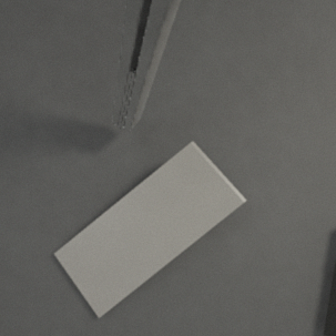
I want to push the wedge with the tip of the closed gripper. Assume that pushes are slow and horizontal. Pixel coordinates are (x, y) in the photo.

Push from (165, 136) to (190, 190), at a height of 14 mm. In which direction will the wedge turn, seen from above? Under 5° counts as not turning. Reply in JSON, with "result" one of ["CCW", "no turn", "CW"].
{"result": "CW"}
